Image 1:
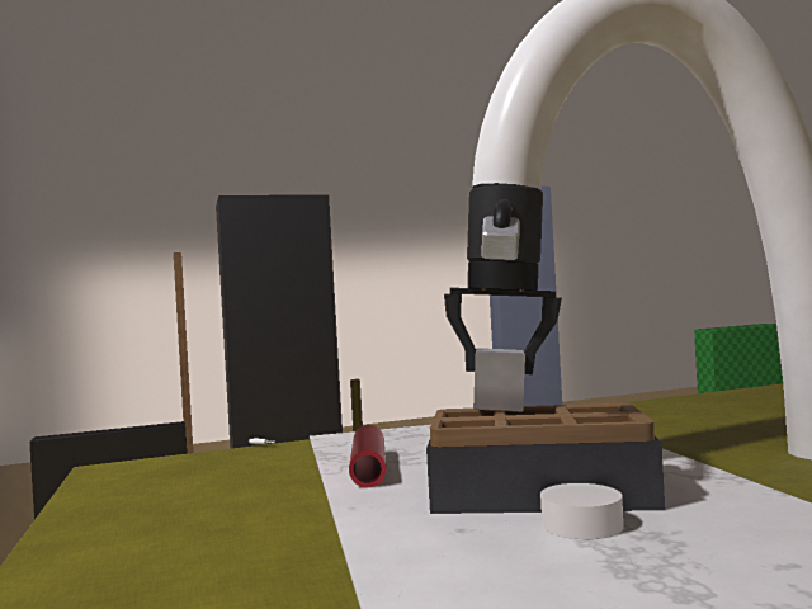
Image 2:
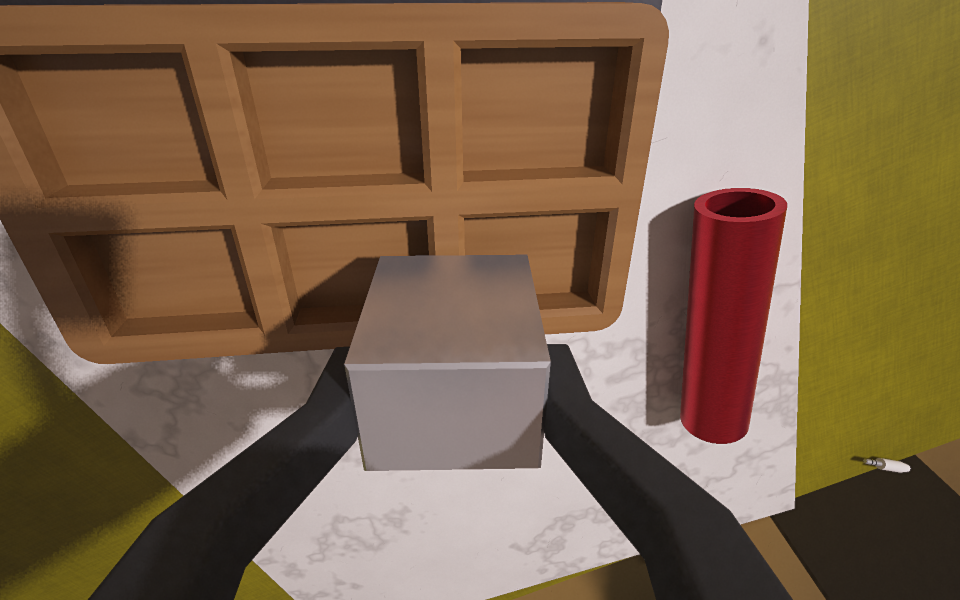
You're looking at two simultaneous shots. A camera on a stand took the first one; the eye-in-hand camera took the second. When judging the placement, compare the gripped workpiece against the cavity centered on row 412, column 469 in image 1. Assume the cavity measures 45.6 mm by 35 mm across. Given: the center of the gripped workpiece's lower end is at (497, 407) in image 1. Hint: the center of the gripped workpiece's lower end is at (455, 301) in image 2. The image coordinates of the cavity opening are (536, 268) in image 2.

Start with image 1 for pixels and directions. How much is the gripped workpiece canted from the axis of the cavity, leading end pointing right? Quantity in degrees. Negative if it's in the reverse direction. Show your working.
Leading end at (497, 407)
50 mm back along its center line: (499, 354)
If it were straight, that would be at (494, 354)
The difference has a component of 5.0 px right
At about 1.08 px/mm, that's 5.0 / 1.08 = 4.6 mm
Its rear end leans asin(4.6 / 50) = 5° that way, so its leading end points left
So: -5
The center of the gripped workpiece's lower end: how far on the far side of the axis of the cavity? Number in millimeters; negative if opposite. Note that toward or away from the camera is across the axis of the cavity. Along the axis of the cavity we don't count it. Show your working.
Image 1: leading end at (497, 407), cavity at (469, 412)
Image 2: leading end at (455, 301), cavity at (536, 268)
Let g be the gap along the axis, d the offset away from image 1's camera, and s the offset to the right in image 1
s ≈ 26.5 mm
In image 1 it looks 3.6 mm out along the axis: 0.98 g + 0.18 d = 3.6
In image 2 it looks -0.7 mm out along the axis: 0.51 g + 0.79 d - 0.34 s = -0.7
Solving: g = 2.0 mm, d = 9.2 mm
So: 9.2
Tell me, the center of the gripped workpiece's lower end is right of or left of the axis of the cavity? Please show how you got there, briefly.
Leading end at (497, 407), cavity at (469, 412)
Gap along the axis ≈ 2.2 mm
Pushed straight in, it lands at (497, 410)
Its miss has a component of 28.6 px right
Scale that way ≈ 1.08 px/mm
Offset = 28.6 / 1.08 = 26.5 mm
So: Right
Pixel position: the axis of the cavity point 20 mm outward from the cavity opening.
(468, 391)
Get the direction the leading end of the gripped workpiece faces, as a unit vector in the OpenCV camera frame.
[-0.04, 1.00, 0.02]
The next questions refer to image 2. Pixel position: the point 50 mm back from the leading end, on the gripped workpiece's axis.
(450, 411)
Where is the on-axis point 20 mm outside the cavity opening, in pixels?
(550, 300)
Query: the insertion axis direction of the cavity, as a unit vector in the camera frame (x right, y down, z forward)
[-0.11, -0.52, 0.85]
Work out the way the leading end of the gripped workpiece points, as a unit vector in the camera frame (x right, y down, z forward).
[-0.02, -0.53, 0.85]
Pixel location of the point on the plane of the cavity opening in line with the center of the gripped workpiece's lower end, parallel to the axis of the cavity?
(455, 297)
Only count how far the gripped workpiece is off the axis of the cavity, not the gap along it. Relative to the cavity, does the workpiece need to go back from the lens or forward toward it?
Forward toward the lens, 2.6 mm.
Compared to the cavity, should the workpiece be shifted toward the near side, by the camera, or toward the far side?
Toward the near side, 2.6 mm.
